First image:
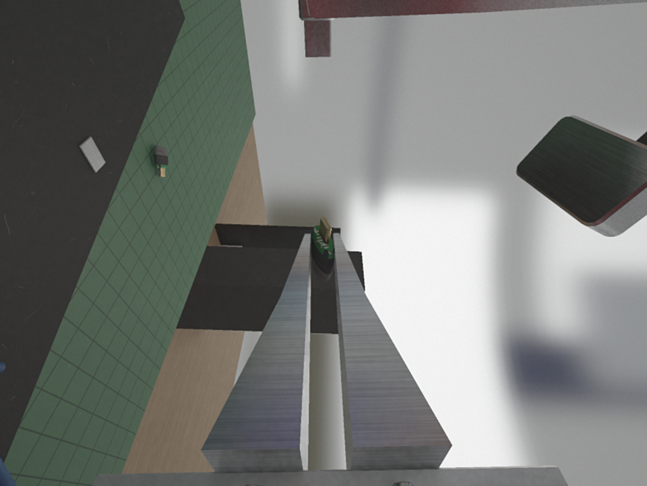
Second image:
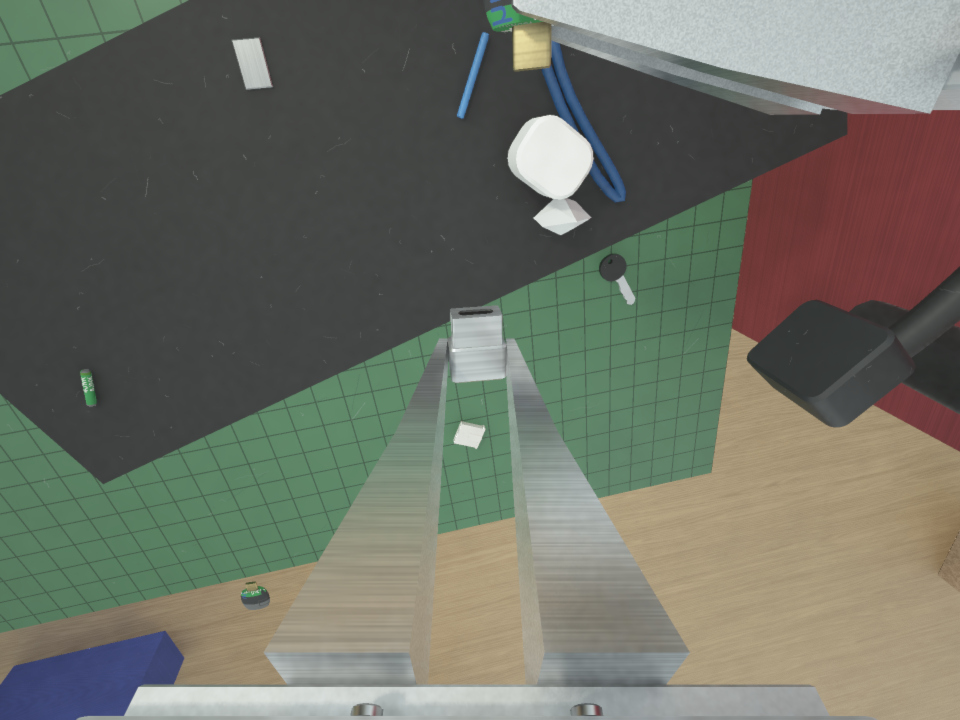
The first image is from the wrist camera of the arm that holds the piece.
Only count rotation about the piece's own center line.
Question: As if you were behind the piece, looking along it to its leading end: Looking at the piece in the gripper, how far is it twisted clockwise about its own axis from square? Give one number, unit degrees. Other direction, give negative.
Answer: 20.6
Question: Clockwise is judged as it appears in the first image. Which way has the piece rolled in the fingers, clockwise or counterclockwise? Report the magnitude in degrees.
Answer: 20.6 degrees counterclockwise
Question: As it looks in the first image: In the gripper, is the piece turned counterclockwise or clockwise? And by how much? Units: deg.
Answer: 20.6 degrees counterclockwise
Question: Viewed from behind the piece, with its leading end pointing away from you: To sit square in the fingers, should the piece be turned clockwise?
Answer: no
